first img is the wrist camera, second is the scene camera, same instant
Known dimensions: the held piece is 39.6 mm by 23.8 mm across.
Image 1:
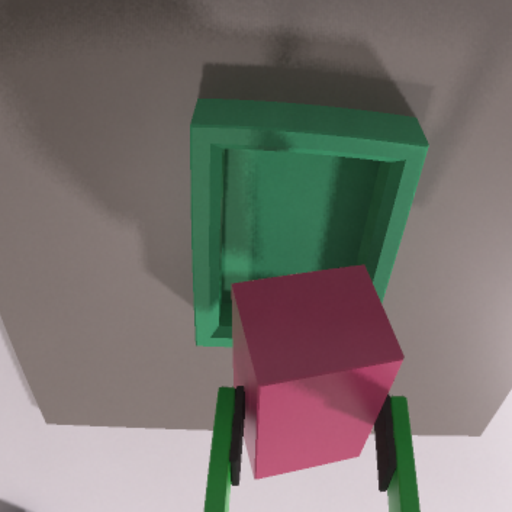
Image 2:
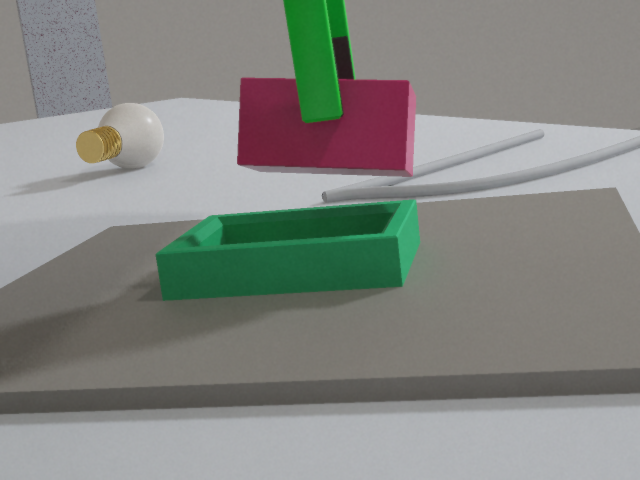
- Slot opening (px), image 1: (294, 257)
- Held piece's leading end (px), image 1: (290, 338)
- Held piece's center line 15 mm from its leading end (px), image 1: (310, 402)
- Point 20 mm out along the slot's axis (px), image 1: (298, 329)
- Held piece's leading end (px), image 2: (327, 171)
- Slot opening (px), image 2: (292, 224)
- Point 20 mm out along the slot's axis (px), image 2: (282, 144)
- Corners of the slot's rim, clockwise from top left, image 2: (185, 245), (222, 218), (392, 204), (376, 231)
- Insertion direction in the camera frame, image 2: [0.12, 0.97, 0.22]
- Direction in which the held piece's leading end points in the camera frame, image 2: [-0.04, 1.00, 0.01]
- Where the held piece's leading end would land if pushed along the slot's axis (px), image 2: (333, 221)
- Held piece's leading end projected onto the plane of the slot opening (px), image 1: (289, 294)
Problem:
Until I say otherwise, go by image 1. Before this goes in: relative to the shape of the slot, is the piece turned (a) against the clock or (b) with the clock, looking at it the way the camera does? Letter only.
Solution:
a
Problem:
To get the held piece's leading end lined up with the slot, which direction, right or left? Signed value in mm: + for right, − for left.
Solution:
1.5
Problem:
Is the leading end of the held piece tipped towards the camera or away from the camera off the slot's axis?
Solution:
Towards
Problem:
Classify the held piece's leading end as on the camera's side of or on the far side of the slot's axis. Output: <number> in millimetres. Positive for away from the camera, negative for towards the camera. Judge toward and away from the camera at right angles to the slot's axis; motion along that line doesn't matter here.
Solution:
10.3
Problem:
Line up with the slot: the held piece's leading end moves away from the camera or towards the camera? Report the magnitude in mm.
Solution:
10.3 mm towards
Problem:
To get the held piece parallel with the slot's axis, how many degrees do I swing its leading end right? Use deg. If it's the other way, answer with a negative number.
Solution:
12.8
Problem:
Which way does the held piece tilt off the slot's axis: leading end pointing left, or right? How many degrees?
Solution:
12.8 degrees left
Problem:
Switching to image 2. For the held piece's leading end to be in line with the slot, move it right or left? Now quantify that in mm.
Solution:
10.1 mm left
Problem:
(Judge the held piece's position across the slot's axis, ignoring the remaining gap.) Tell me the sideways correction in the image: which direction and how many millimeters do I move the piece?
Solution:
Left, 10.1 mm
